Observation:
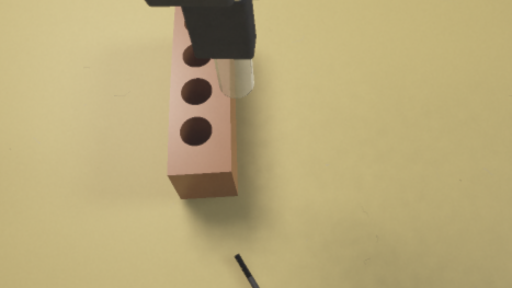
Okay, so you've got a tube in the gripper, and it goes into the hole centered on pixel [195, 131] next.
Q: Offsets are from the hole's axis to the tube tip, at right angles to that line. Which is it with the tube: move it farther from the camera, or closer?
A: Move it farther from the camera, 7.2 mm.
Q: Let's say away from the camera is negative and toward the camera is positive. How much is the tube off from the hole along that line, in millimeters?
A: +7.2 mm
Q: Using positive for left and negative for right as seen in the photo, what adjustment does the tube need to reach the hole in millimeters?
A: +20.5 mm
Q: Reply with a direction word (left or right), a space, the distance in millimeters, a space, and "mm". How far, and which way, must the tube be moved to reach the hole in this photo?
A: left 20.5 mm
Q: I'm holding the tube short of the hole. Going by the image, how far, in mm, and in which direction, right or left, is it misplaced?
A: 20.5 mm, right
